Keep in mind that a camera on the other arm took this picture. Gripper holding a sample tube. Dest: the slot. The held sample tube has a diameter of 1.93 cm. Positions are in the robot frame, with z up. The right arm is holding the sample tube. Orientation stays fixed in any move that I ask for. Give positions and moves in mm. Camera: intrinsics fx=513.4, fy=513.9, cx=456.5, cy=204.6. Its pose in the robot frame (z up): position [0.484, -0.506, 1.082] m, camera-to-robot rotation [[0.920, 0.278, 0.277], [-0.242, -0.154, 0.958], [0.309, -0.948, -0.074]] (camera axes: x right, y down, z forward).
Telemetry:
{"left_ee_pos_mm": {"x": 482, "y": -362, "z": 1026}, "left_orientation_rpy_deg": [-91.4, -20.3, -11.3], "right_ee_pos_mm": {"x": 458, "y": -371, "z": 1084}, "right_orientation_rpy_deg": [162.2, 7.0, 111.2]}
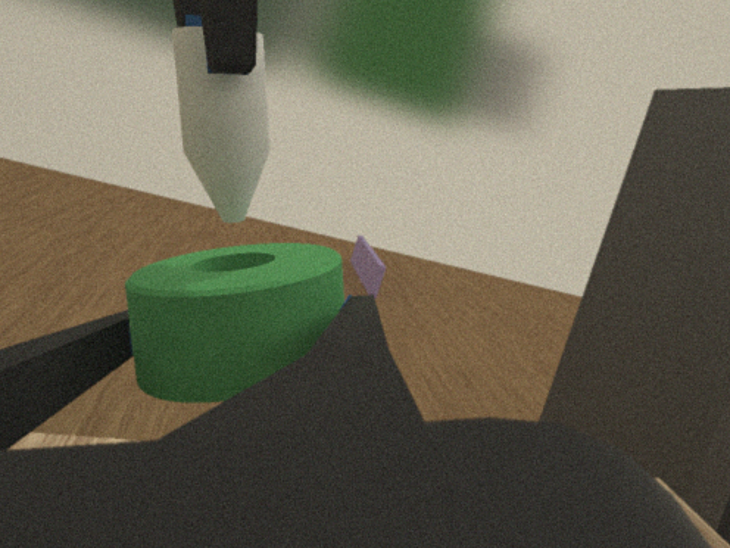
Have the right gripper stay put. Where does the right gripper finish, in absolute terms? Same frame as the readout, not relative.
{"x": 458, "y": -371, "z": 1084}
